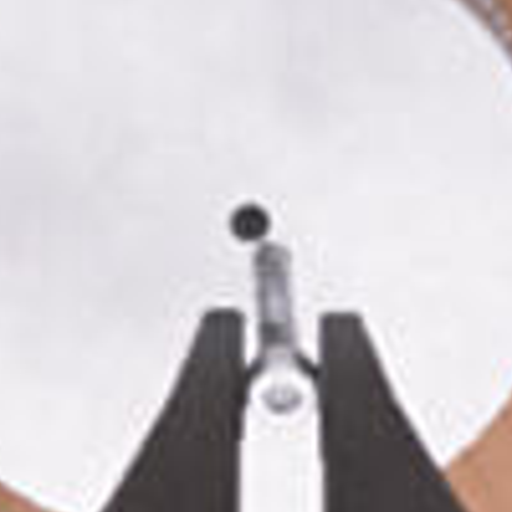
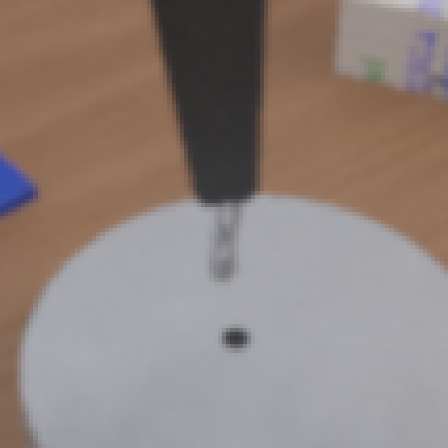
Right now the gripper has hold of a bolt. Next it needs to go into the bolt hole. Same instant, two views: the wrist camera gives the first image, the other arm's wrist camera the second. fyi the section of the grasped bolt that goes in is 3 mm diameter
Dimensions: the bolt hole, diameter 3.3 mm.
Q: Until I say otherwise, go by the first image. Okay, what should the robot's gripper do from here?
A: Move the bolt 1.3 mm to the left and 1.5 mm away from the viewer. Then guide it straight in.
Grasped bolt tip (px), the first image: (271, 257)
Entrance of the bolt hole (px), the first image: (250, 223)
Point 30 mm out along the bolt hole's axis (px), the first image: (261, 419)
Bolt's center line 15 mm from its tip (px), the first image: (279, 360)
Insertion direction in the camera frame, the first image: [-0.06, -0.46, 0.89]
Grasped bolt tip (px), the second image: (222, 273)
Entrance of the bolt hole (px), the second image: (235, 338)
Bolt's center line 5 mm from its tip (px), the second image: (224, 240)
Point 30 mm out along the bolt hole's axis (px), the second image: (245, 135)
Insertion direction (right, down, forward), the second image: [-0.04, 0.73, 0.68]
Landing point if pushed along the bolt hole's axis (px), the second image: (220, 331)
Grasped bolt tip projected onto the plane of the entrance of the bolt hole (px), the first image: (266, 203)
